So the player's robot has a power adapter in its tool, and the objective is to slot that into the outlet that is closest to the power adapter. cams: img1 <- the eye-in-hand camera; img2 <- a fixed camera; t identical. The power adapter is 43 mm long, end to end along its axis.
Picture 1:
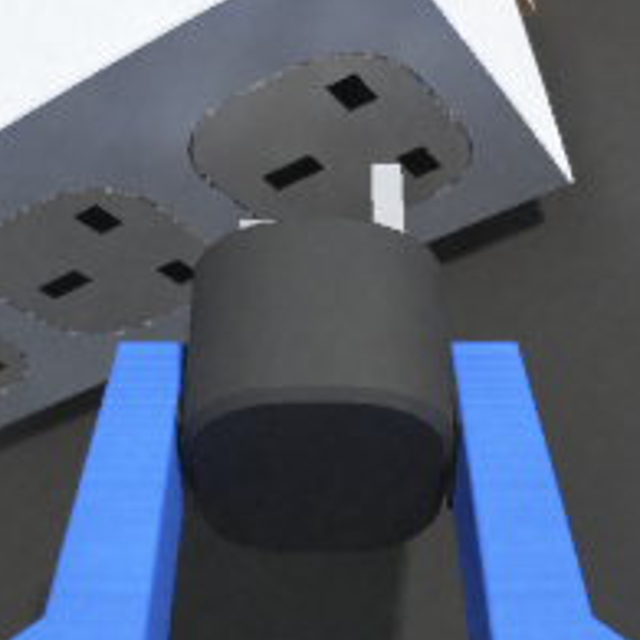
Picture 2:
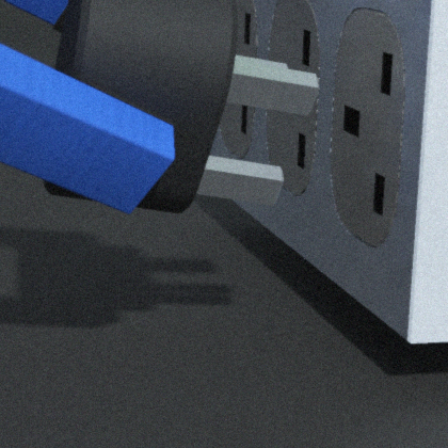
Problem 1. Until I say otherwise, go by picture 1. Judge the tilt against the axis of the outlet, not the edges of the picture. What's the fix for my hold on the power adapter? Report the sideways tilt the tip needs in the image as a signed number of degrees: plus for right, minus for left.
-7.2°
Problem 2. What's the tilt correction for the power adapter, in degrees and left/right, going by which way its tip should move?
7.2° left
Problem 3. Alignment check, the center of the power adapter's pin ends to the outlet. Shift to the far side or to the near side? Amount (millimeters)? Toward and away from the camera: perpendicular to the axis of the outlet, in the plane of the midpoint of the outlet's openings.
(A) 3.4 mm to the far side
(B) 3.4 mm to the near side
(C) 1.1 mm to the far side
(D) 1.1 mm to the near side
C
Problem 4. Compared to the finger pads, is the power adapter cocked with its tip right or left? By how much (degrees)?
0.0 degrees
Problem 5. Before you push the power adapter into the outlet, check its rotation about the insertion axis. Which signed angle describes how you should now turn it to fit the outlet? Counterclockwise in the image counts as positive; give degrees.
+31.2°
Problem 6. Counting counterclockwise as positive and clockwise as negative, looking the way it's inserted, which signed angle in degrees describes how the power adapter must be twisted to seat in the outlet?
31.2°
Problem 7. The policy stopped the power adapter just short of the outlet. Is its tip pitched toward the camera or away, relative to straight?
Its tip is pitched away from the camera.
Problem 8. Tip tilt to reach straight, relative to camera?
6.7° toward the camera.
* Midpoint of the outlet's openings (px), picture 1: [334, 153]
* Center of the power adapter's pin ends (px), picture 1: [317, 225]
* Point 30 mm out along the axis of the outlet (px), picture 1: [364, 320]
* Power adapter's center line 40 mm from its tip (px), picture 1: [317, 464]
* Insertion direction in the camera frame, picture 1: [-0.14, -0.89, 0.44]
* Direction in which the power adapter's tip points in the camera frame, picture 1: [0.00, -0.85, 0.53]
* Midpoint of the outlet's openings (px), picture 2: [364, 126]
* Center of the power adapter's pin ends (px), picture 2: [291, 109]
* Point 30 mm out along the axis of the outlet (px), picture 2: [209, 128]
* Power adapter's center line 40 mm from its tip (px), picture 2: [80, 74]
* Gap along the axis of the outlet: 13.5 mm
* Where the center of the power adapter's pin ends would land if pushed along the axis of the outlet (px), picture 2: [359, 109]
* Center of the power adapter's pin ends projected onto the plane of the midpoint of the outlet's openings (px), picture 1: [305, 154]
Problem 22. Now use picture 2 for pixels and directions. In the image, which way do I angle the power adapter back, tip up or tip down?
Tip up
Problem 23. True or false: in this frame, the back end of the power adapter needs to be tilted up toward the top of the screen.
False
